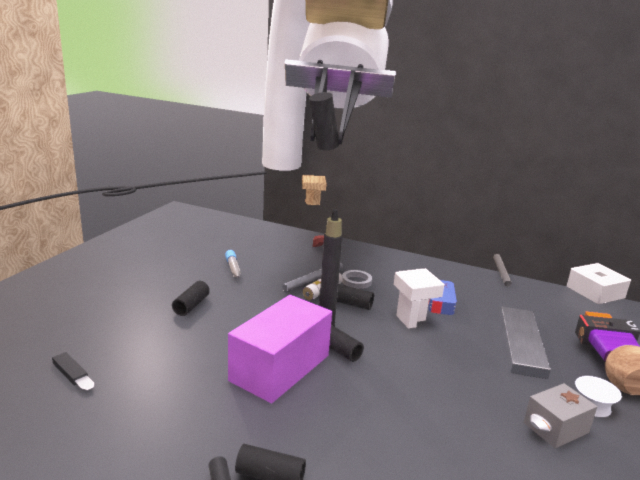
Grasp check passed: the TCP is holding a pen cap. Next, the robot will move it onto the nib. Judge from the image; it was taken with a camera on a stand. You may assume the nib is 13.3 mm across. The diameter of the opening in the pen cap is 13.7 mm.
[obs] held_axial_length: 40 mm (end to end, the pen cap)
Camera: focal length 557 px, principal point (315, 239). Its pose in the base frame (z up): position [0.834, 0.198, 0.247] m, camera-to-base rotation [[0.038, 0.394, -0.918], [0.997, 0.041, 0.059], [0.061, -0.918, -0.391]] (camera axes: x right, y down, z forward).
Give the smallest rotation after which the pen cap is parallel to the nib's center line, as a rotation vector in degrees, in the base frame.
[-13, -11, 0]
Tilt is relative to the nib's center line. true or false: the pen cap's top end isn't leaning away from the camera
true
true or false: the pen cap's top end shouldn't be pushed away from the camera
false
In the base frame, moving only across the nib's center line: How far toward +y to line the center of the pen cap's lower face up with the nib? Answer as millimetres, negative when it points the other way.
10
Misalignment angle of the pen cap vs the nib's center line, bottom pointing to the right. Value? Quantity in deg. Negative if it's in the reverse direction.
12
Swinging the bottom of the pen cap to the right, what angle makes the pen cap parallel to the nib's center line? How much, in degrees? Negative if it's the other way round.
-12
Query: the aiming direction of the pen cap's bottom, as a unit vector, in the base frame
[-0.18, 0.22, -0.96]
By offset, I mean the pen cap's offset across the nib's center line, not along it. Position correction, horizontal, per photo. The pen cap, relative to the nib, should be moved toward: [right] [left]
Right
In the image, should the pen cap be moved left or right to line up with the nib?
Right
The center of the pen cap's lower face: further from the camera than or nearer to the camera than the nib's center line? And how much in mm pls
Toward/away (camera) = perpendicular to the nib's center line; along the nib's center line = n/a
Hard to tell from this view: somewhere between 13 mm nearer and 2 mm nearer. I'd look again from closer, or from another side.
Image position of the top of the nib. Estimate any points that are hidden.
(335, 209)
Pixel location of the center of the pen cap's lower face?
(328, 145)
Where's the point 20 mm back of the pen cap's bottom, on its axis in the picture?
(324, 121)
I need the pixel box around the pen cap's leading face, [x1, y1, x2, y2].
[317, 140, 339, 150]
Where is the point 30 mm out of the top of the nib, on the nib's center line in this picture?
(338, 175)
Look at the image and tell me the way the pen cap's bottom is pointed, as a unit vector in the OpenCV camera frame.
[0.16, 0.82, 0.56]
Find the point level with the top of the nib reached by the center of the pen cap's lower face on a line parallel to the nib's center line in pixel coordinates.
(323, 210)
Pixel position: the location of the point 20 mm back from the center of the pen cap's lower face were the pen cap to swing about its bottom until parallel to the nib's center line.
(330, 120)
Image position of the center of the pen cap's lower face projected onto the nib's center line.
(340, 145)
